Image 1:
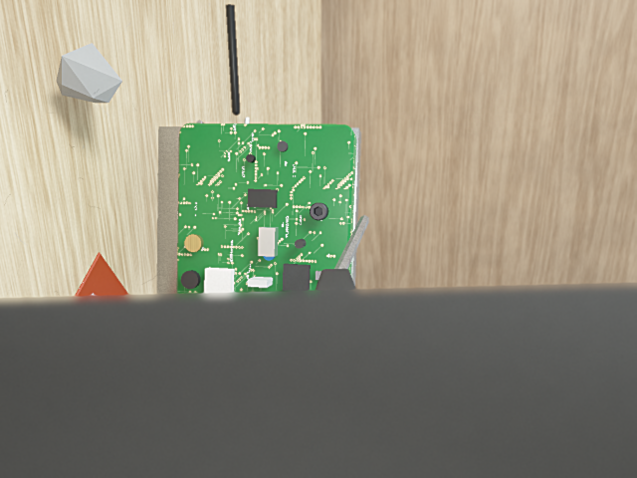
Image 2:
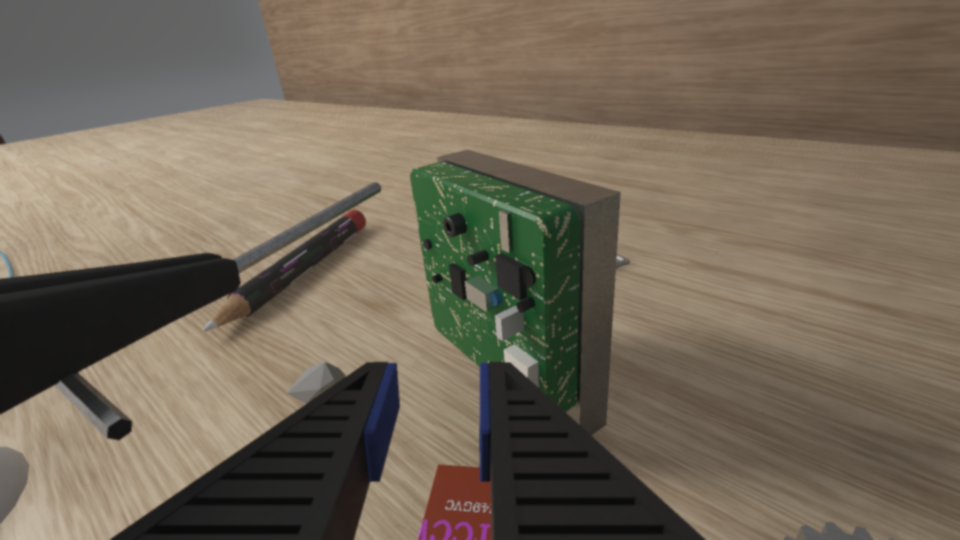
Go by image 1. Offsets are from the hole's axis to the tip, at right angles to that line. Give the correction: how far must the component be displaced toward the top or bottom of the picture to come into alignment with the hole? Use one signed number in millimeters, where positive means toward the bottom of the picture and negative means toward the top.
-2.5 mm
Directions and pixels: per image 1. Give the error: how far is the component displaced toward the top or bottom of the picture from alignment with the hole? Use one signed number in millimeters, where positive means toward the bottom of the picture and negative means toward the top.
+2.5 mm
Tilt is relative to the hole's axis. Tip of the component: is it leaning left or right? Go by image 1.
Right.
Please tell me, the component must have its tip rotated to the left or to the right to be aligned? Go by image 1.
To the left.
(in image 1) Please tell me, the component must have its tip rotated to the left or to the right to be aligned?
To the left.
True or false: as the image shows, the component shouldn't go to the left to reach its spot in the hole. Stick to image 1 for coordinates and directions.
False
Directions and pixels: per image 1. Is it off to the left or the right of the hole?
right
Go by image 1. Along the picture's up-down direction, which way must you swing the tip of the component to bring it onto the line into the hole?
Downward
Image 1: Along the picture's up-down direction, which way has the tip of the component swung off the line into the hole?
Upward
